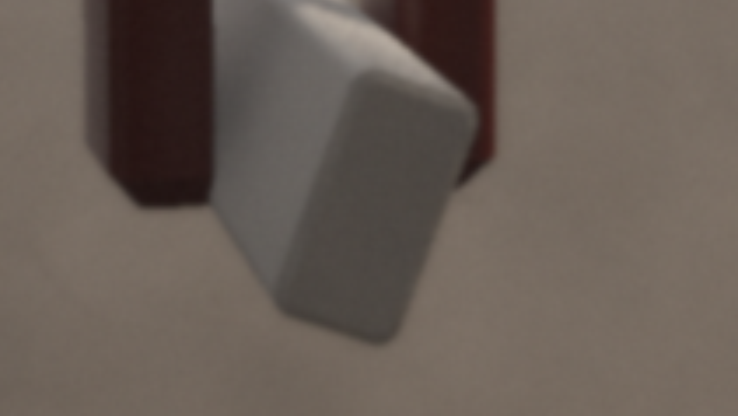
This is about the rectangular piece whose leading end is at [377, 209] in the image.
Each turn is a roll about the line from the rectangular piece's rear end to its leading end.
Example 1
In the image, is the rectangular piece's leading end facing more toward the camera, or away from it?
Toward
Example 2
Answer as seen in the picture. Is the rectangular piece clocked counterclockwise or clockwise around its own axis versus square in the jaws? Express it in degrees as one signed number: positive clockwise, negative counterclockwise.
21.5
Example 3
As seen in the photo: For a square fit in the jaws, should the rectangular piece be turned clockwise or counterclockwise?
Counterclockwise
